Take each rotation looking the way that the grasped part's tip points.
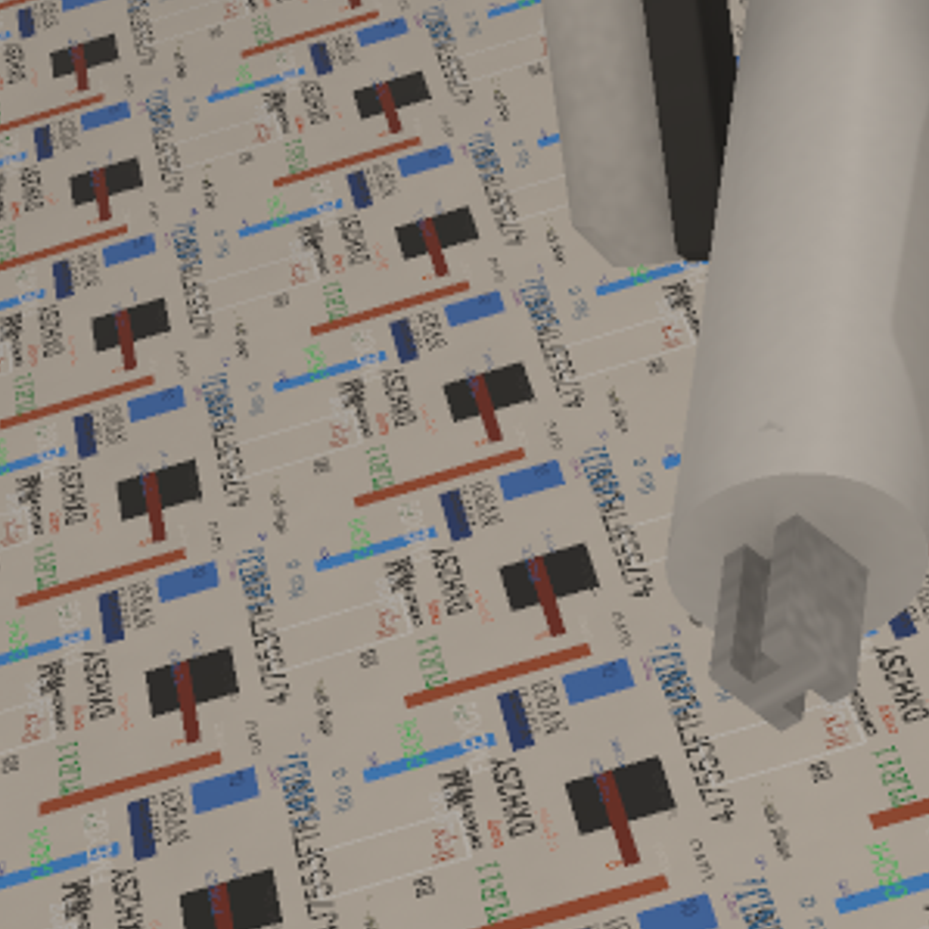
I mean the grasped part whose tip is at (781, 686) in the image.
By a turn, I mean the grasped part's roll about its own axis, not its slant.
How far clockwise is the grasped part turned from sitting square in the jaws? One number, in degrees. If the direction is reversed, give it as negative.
31.1

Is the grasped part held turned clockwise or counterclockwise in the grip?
Clockwise
